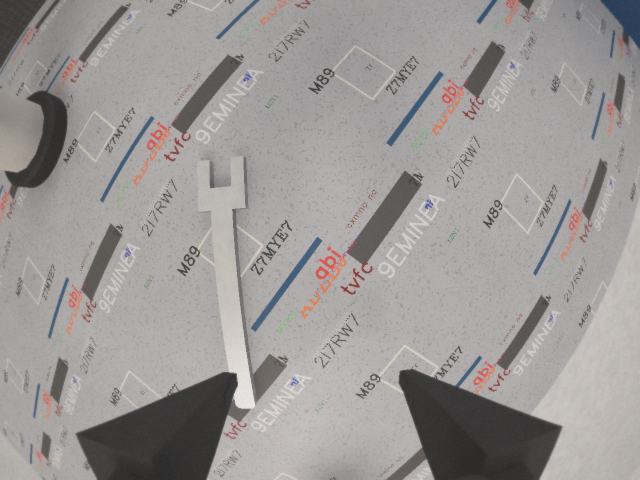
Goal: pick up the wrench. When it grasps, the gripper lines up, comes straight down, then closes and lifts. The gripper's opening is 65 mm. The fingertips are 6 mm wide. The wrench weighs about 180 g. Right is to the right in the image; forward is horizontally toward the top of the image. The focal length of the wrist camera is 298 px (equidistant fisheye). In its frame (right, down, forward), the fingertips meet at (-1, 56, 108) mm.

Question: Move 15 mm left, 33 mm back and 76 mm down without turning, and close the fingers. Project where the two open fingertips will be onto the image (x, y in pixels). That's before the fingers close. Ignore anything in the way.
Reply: (248, 366) and (344, 367)

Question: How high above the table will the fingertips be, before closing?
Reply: 4 mm

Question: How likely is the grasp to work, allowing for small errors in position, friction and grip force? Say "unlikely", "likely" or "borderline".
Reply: unlikely

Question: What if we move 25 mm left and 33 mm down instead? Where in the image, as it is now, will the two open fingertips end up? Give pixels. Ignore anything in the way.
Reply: (207, 345) and (332, 348)

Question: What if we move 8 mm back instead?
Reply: (239, 396) and (397, 394)
